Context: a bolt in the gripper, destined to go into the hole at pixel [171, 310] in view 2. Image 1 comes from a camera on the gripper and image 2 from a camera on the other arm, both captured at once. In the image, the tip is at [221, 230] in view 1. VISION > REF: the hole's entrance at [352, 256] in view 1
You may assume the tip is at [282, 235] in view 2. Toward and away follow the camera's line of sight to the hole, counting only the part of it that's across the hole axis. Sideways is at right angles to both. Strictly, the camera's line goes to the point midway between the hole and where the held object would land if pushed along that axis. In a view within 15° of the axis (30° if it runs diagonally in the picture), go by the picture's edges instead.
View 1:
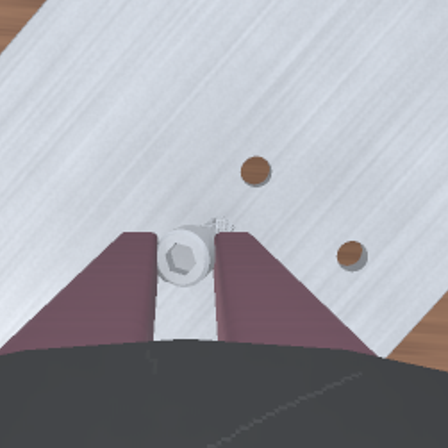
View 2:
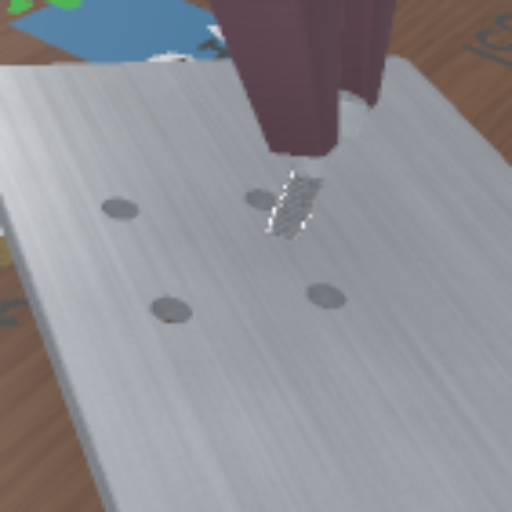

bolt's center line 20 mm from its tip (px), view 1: [189, 253]
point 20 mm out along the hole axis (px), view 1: [382, 287]
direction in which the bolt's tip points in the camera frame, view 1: [0.30, -0.02, 0.95]
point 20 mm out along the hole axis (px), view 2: [196, 200]
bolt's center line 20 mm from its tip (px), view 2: [330, 120]
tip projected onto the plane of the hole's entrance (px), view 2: [279, 245]
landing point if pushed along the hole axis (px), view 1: [220, 228]

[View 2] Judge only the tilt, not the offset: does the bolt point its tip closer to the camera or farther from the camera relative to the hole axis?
closer

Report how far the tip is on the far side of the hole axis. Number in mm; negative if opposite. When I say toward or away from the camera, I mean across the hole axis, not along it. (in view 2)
23.5

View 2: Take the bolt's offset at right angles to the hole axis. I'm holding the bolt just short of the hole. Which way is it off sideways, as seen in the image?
Right.

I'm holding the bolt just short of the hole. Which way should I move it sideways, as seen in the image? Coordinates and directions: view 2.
Left.

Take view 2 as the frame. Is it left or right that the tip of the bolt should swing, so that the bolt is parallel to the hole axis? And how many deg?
right, 6 degrees

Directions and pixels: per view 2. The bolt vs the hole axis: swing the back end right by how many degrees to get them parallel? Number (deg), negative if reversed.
-6
